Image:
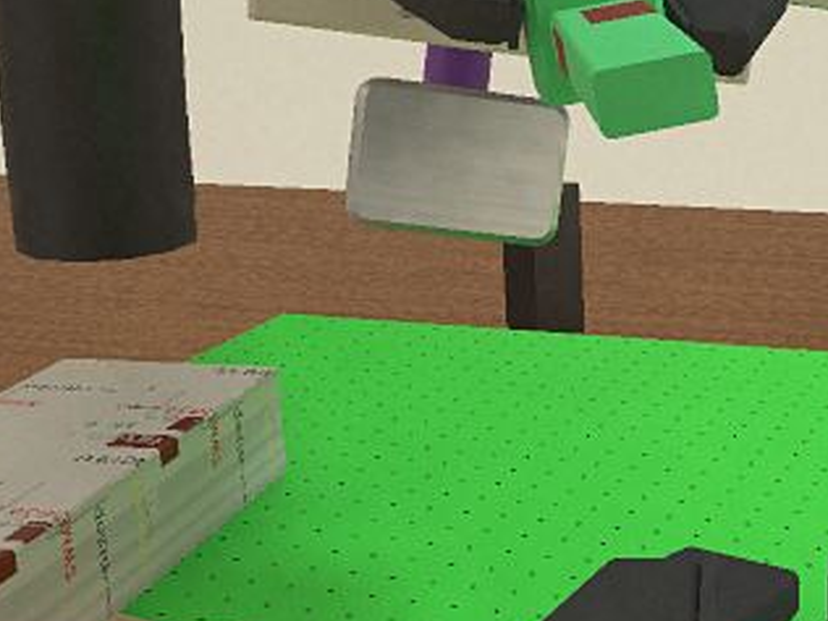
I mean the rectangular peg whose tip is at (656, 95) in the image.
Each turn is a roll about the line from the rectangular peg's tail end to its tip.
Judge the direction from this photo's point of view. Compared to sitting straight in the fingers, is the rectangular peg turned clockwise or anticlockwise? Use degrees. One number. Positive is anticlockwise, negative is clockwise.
19

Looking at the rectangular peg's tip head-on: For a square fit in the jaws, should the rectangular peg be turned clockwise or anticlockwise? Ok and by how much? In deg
19° clockwise

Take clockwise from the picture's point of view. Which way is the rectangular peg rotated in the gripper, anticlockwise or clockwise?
anticlockwise

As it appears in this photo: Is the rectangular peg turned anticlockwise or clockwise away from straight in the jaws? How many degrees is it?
19° anticlockwise
